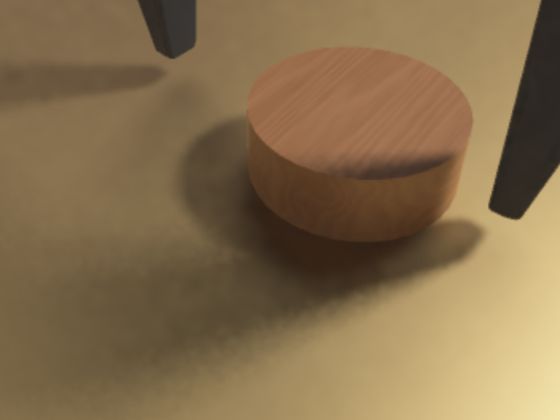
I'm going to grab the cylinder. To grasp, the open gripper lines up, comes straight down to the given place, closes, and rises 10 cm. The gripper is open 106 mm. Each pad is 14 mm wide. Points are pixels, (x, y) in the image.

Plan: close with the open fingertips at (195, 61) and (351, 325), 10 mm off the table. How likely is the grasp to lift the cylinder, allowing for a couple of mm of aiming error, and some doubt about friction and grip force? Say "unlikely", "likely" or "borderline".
unlikely
